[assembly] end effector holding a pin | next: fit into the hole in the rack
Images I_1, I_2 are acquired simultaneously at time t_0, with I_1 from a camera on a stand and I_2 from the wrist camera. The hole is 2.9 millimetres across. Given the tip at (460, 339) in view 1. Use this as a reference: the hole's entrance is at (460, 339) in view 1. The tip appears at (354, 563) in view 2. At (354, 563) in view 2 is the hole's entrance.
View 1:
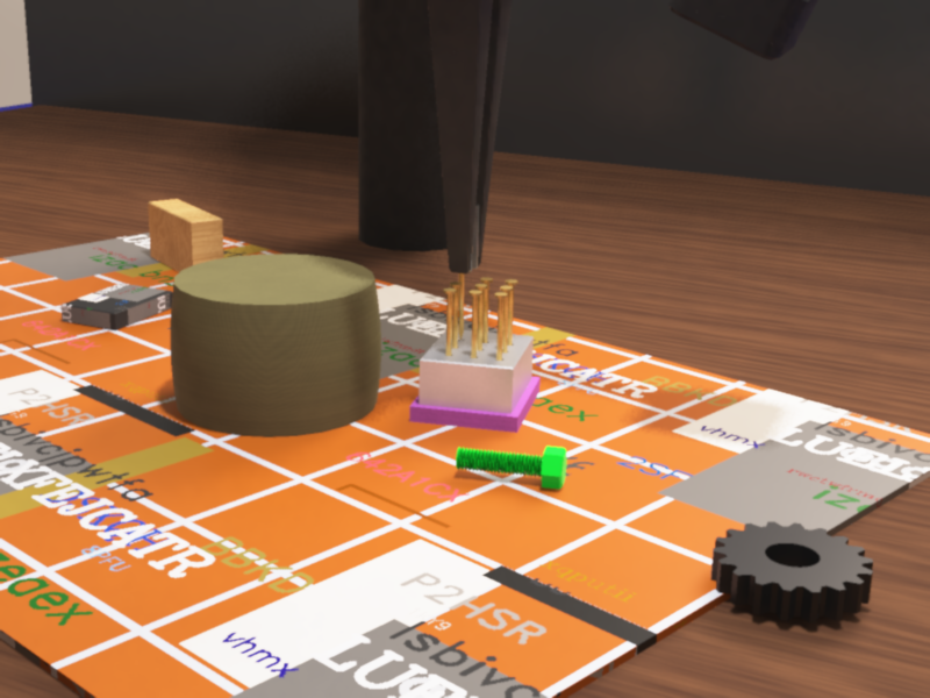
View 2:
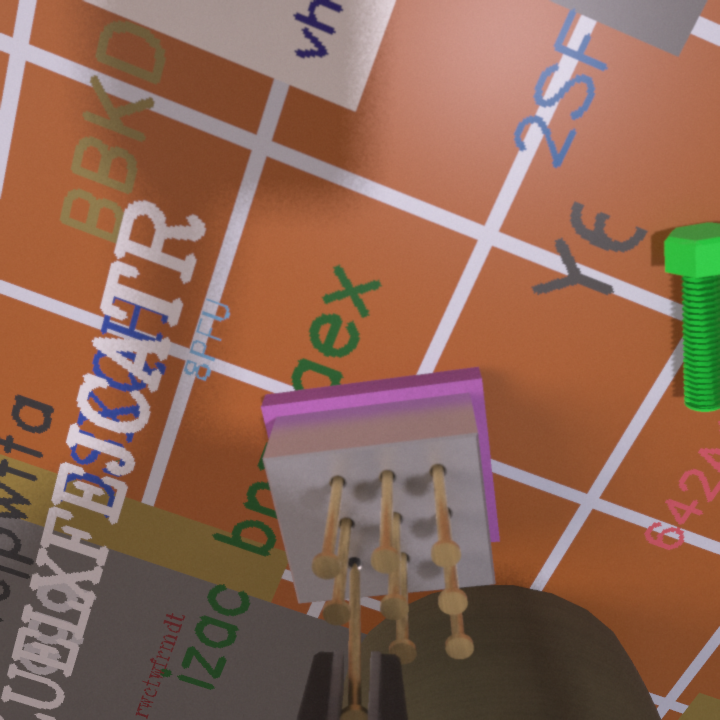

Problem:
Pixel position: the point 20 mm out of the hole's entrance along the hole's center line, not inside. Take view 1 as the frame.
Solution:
(461, 291)

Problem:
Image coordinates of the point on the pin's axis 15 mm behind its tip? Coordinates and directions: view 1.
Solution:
(461, 304)

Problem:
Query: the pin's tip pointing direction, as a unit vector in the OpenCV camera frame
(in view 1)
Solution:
[-0.01, 0.94, 0.35]

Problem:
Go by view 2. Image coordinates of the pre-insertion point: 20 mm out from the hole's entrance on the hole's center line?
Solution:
(348, 634)

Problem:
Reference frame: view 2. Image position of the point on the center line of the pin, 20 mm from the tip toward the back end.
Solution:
(354, 633)

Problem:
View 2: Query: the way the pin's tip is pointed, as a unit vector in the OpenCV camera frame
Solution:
[-0.01, -0.38, 0.92]

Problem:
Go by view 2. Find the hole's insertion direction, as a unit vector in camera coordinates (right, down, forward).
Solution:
[0.05, -0.39, 0.92]

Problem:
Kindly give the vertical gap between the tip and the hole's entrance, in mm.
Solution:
0.2

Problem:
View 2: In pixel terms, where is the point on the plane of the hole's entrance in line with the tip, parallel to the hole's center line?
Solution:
(355, 562)

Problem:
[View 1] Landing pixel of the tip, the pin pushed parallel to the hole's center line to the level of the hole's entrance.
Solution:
(460, 340)

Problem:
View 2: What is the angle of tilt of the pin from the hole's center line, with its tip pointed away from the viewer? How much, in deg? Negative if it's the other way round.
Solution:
1

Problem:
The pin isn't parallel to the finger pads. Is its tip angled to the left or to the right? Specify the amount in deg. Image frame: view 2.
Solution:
3° left

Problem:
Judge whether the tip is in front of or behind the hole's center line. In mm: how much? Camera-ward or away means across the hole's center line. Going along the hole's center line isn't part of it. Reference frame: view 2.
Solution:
0.2 mm in front
